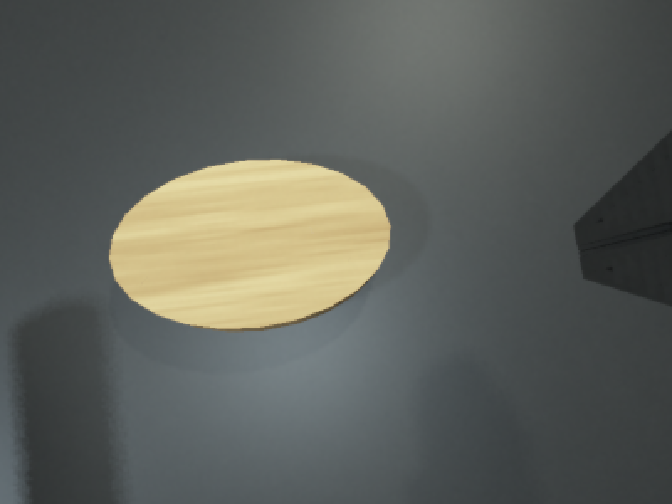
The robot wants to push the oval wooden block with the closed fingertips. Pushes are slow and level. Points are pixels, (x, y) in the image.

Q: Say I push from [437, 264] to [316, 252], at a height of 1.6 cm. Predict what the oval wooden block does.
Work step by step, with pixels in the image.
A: In the image, it goes mostly left.
The center of mass is at [253, 248].
The push's line passes through the center of mass.
Pushing left, through the center of mass, slides it with almost no turn.
Answer: It slides along with almost no turn.
